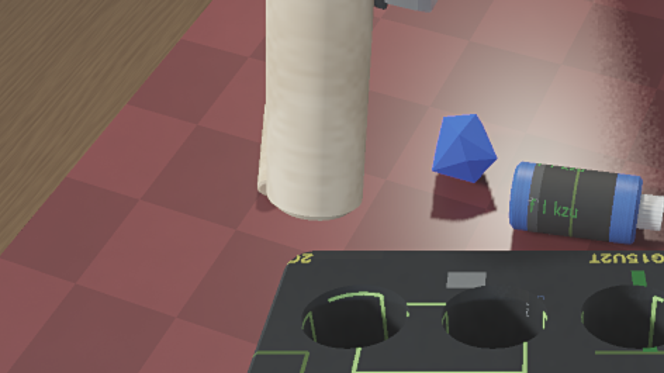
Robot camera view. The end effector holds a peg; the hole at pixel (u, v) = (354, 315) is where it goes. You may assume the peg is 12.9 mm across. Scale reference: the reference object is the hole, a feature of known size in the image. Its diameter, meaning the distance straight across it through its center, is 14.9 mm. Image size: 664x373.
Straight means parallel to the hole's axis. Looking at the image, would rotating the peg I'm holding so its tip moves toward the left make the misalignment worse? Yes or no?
Yes
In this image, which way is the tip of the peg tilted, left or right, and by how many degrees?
Left, 9 degrees
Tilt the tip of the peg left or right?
Right
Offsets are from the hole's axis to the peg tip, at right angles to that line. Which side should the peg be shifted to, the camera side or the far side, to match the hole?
The camera side, 11.1 mm.
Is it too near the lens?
No
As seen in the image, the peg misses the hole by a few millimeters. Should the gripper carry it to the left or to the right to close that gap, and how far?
To the right, 3.0 mm
